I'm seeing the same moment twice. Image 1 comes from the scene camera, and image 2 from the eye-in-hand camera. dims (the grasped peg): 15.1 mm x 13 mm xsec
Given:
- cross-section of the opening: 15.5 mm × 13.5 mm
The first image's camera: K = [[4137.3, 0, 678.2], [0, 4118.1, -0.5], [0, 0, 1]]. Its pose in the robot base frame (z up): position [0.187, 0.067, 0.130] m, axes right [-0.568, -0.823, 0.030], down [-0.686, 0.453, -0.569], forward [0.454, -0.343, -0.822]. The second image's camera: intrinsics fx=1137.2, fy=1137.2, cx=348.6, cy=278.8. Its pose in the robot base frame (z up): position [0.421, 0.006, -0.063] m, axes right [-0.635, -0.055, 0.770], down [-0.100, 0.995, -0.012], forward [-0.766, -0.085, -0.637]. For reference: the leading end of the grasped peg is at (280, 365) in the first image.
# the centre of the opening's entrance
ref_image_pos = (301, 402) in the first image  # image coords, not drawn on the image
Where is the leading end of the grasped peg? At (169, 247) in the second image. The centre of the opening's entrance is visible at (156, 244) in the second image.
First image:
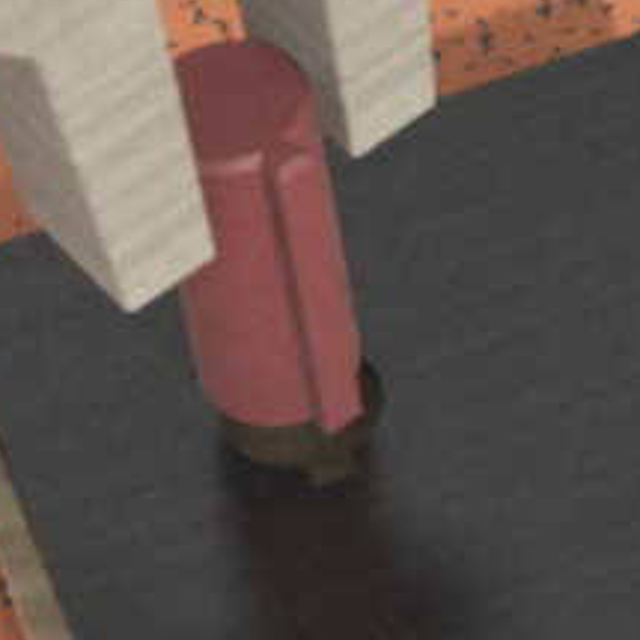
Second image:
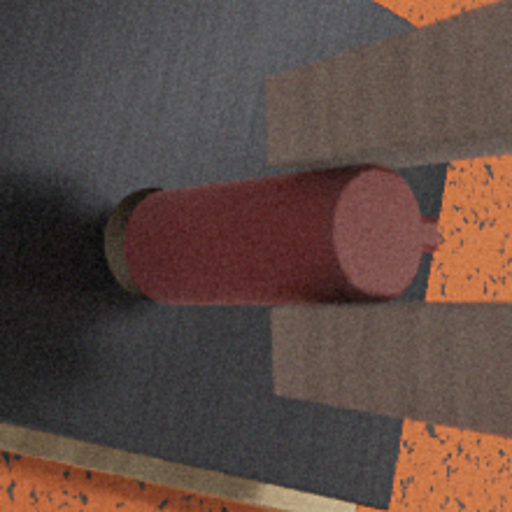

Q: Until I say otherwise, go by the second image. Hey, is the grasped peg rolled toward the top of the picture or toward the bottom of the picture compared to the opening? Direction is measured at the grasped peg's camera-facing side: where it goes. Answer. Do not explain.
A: Down

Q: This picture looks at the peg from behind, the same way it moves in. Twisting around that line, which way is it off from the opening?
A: Counterclockwise.

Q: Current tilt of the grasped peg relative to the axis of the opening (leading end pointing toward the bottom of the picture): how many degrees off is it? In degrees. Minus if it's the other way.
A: -3.9

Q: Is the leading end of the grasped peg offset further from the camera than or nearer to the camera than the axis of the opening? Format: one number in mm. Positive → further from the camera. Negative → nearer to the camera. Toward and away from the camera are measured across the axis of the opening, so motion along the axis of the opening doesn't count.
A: -1.0

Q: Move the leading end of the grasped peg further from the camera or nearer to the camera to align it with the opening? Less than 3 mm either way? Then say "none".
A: none

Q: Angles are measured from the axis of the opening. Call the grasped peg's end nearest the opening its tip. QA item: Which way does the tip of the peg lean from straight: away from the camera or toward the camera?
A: The tip leans 3.4° toward the camera.

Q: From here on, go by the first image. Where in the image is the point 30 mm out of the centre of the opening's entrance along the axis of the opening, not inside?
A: (255, 149)

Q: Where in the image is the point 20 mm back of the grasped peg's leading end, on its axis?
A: (248, 214)

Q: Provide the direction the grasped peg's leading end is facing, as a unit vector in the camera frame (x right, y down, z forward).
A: [0.05, 0.65, 0.76]

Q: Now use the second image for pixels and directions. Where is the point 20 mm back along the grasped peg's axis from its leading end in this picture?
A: (282, 239)

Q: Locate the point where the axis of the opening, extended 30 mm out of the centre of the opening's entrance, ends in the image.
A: (311, 214)

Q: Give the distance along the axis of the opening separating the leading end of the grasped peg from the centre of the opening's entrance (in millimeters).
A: 4.6

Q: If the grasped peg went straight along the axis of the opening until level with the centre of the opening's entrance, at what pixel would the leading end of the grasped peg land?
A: (150, 251)

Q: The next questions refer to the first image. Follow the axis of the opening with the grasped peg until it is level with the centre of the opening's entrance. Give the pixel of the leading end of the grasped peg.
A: (287, 401)
